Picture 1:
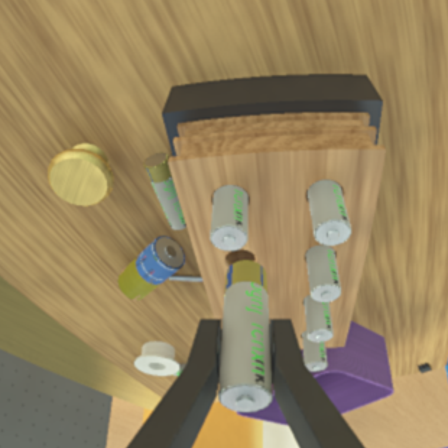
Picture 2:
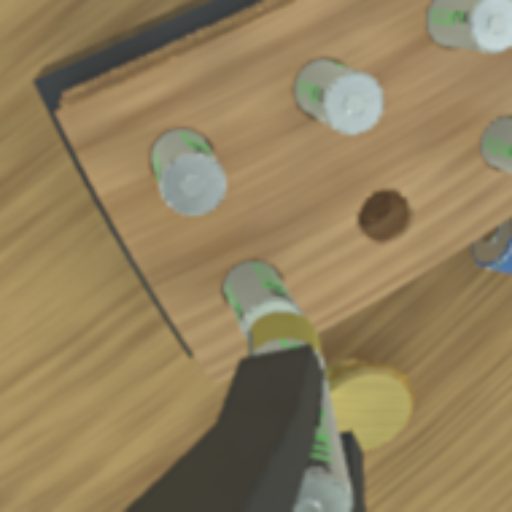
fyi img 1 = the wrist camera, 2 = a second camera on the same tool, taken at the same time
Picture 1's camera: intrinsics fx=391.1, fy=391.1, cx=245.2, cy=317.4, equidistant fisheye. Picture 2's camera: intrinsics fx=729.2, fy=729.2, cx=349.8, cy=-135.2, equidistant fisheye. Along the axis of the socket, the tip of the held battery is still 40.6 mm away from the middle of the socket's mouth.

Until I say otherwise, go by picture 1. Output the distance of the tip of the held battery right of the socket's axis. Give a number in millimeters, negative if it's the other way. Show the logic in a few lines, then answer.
Tip at [246, 275], socket at [240, 260]
Gap along the axis ≈ 40.6 mm
Pushed straight in, it lands at [246, 199]
Its miss has a component of 5.2 px right
Scale that way ≈ 2.21 px/mm
Offset = 5.2 / 2.21 = 2.4 mm
Answer: 2.4

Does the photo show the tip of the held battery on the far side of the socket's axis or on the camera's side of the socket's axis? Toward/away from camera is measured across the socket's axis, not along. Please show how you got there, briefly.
Picture 1: tip at [246, 275], socket at [240, 260]
Picture 2: tip at [282, 338], socket at [385, 216]
Let g be the gap along the axis, d the offset away from picture 1's camera, and s the offset to the right in picture 1
s ≈ 2.3 mm
In picture 1 it looks 5.3 mm out along the axis: 0.76 g + 0.65 d - 0.01 s = 5.3
In picture 2 it looks 33.4 mm across the axis (down is positive): -0.88 d - 0.48 s = 33.4
Solving: g = 40.5 mm, d = -39.2 mm
Answer: camera's side

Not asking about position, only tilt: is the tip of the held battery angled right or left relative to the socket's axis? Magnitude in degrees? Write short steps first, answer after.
Tip at [246, 275]
50 mm back along its center line: [245, 399]
If it were straight, that would be at [245, 414]
The difference has a component of 1.0 px left
At about 3.65 px/mm, that's 1.0 / 3.65 = 0.3 mm
Its rear end leans asin(0.3 / 50) = 0° that way
Answer: 0°

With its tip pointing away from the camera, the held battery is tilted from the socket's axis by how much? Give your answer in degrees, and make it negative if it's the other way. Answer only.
12

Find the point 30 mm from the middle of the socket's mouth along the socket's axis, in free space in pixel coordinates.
[239, 311]

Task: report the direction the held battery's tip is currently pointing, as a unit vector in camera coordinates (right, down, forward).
[0.01, -0.72, 0.69]

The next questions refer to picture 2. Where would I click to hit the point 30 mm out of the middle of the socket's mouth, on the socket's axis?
[434, 253]

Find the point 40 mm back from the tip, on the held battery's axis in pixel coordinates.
[297, 464]

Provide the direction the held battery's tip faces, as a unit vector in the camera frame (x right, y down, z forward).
[-0.14, 0.08, 0.99]

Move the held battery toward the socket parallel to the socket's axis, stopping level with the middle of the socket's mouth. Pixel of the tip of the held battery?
[243, 267]
